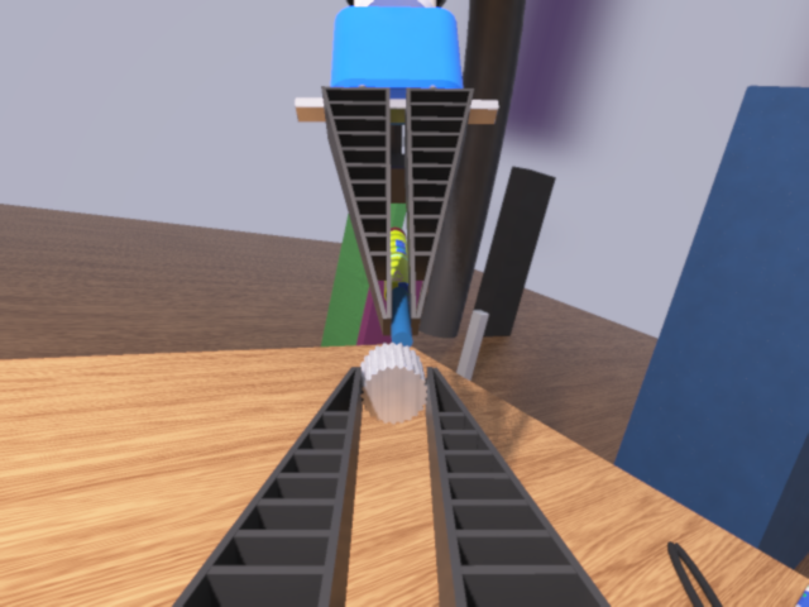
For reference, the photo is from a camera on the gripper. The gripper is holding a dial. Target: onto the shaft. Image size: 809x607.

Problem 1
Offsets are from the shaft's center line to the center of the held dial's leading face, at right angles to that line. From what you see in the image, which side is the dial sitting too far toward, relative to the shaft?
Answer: The left

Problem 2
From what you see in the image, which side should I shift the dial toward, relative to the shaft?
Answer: The right

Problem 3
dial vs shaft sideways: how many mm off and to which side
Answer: 4.2 mm, left

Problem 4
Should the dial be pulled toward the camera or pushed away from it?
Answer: pushed

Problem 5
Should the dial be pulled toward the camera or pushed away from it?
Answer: pushed

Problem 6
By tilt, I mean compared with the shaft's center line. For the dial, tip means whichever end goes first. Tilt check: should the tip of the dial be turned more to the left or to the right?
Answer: right

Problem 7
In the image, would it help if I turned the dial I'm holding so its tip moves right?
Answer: Yes
